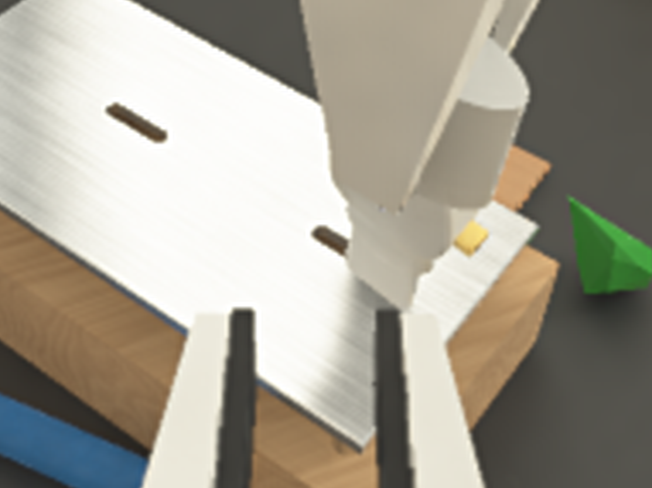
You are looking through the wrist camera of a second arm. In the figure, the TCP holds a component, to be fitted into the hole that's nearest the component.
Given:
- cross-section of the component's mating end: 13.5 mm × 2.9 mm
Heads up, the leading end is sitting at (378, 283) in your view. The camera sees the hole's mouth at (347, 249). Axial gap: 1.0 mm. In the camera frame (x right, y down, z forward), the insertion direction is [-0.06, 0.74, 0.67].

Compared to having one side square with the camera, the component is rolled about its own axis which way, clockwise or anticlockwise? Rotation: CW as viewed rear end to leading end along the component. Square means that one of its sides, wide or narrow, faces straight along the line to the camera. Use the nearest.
clockwise
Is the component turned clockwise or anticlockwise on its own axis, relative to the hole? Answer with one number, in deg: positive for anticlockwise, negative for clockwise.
-3
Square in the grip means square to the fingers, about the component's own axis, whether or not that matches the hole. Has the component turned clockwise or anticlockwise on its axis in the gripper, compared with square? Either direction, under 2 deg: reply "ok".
clockwise
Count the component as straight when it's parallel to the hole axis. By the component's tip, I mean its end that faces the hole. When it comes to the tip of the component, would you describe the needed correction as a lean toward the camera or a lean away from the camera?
Toward
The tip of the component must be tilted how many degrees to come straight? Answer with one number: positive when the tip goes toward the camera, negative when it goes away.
+12°
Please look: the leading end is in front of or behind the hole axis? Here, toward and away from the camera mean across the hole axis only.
in front
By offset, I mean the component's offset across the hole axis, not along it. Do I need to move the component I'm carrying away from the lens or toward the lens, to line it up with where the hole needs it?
I need to move it away from the lens.
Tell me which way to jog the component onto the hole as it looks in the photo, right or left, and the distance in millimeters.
Left, 6 millimeters
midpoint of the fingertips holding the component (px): (410, 141)
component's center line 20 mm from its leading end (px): (391, 224)
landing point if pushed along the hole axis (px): (377, 286)
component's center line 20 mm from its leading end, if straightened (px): (391, 202)
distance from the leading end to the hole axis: 9 mm
